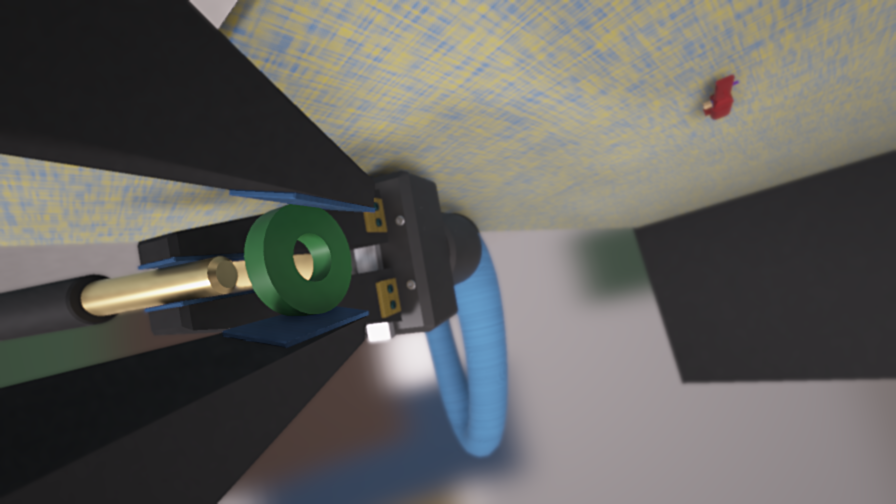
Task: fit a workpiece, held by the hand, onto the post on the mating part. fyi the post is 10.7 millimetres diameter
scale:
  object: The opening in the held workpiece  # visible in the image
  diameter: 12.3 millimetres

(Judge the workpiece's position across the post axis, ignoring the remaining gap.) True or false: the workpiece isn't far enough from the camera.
True

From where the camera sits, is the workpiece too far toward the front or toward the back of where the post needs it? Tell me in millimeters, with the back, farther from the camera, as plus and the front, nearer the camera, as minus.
-4.1 mm

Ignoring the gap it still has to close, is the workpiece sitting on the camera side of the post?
Yes

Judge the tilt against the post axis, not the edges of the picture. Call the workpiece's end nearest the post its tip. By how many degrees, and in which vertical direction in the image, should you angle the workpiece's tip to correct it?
2° up

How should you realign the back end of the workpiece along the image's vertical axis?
Tilt it down

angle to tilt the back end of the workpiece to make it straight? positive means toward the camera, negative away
-14°

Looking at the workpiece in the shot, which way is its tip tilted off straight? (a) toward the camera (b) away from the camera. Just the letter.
b
